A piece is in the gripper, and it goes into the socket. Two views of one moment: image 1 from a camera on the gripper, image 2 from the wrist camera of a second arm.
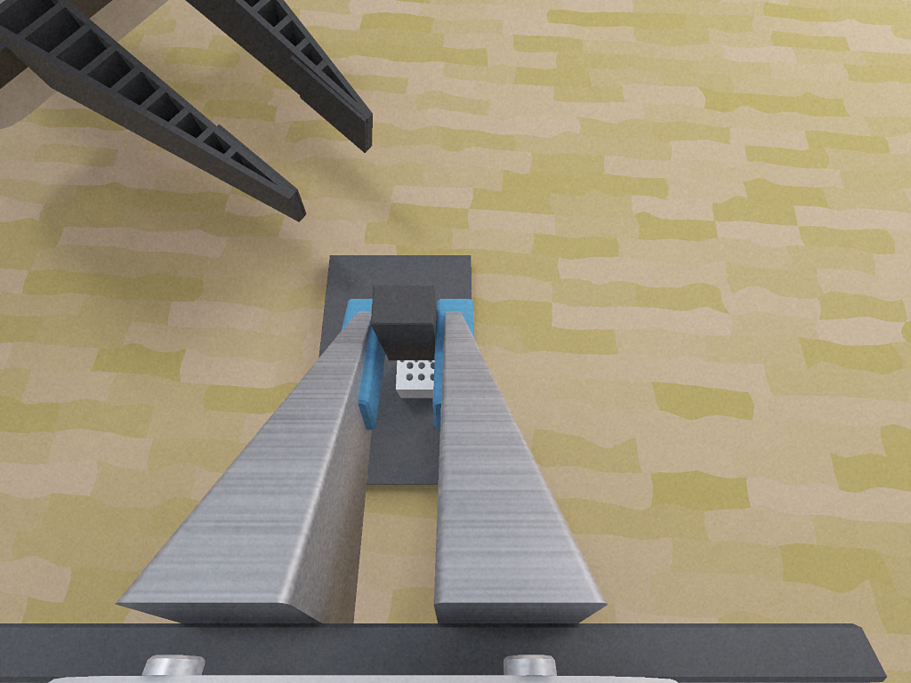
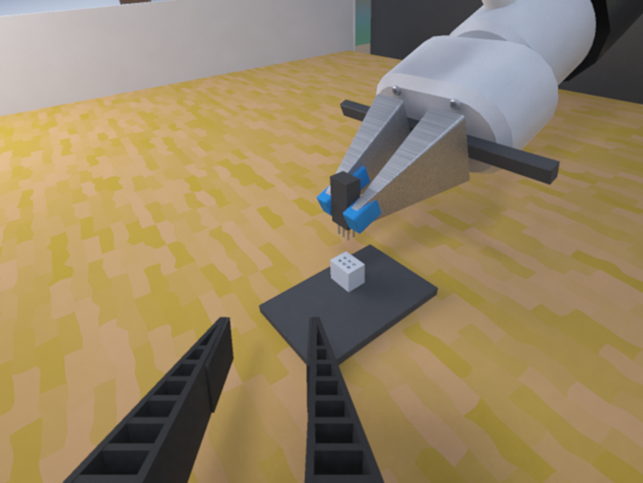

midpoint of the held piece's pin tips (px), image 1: [416, 353]
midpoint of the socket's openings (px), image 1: [421, 371]
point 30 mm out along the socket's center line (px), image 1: [411, 337]
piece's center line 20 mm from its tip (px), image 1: [408, 325]
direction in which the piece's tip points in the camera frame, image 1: [-0.01, 0.32, 0.95]
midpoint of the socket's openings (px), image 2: [347, 262]
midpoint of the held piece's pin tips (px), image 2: [346, 235]
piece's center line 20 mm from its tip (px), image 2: [345, 199]
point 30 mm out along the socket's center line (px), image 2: [346, 213]
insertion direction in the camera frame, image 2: [0.06, 0.80, 0.59]
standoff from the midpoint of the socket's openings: 17.4 mm
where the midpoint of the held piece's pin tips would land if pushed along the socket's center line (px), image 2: [346, 262]
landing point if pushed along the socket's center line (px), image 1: [421, 370]

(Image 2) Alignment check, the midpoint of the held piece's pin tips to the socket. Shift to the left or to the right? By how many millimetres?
0.1 mm right

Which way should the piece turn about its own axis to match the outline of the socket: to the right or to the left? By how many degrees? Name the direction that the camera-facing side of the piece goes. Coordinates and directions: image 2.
0°
